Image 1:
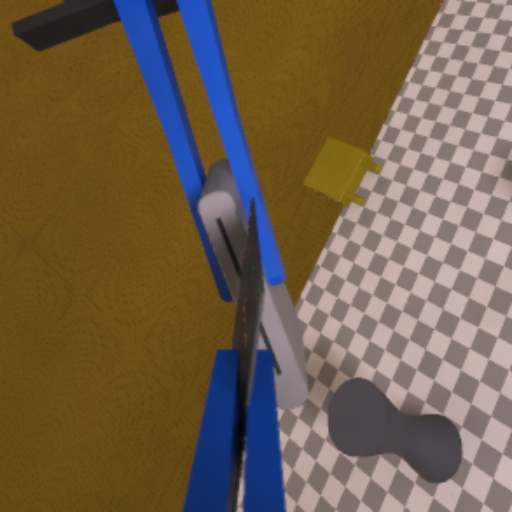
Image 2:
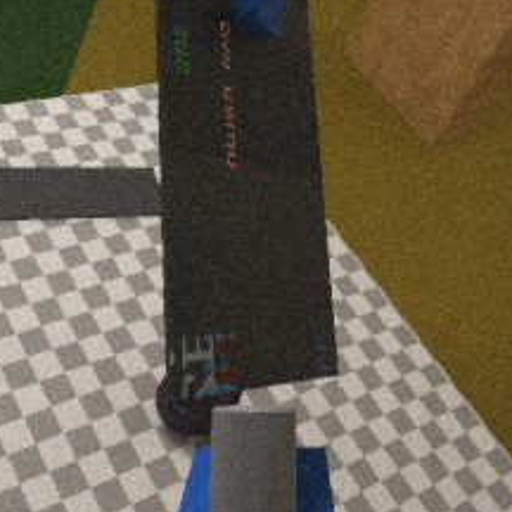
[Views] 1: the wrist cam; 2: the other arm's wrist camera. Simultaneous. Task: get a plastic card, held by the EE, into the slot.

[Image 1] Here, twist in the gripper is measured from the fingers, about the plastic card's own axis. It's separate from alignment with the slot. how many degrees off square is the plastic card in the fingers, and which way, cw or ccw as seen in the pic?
8° cw

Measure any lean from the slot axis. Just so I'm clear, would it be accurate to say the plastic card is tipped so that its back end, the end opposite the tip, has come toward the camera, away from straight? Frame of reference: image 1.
Yes

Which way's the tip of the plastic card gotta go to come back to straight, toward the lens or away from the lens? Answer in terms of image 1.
Toward

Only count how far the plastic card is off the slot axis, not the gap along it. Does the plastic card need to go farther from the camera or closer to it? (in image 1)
Farther from the camera, by 5.6 mm.

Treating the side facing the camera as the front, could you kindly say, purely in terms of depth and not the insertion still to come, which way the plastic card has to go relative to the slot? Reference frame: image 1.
Toward the back

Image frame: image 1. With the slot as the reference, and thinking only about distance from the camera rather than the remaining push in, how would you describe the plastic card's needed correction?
Further from the camera

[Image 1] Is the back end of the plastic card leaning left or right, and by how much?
Right, 2°

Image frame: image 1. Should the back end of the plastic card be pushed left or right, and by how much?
Left, 2°

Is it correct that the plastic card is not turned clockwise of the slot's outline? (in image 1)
No

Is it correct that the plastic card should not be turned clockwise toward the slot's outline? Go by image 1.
Yes

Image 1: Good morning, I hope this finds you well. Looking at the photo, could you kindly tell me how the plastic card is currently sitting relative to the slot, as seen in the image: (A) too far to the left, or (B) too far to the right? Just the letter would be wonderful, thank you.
A

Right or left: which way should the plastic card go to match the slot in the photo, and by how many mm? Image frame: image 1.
Right, 2.7 mm
